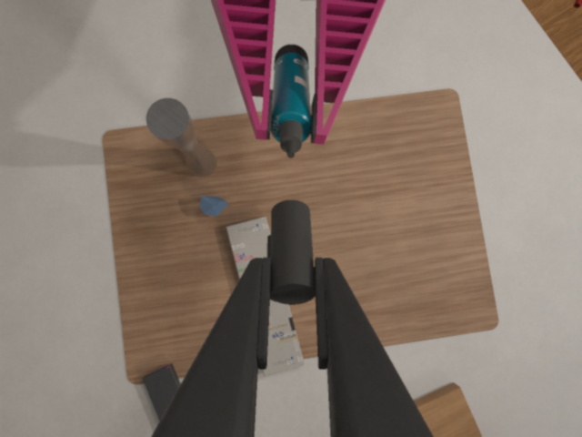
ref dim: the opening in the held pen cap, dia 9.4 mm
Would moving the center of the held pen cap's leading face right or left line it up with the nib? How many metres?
0.0000 m
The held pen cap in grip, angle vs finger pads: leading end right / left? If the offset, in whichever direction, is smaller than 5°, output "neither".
neither
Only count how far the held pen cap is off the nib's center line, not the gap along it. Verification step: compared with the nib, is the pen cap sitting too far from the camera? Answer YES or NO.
YES
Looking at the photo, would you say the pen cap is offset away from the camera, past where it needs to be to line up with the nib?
Yes
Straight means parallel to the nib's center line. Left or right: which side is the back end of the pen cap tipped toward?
Right
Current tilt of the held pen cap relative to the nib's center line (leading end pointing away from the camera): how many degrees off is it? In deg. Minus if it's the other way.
-5
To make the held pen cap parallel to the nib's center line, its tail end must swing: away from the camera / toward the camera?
toward
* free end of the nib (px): (290, 155)
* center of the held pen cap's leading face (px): (290, 211)
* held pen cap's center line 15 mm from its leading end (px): (291, 251)
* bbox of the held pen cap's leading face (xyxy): [271, 199, 310, 223]
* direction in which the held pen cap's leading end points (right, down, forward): [-0.03, -0.79, 0.61]
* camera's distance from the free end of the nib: 14.7 cm
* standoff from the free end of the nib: 0.0248 m
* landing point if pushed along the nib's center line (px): (290, 161)
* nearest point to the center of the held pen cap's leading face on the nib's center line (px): (290, 205)
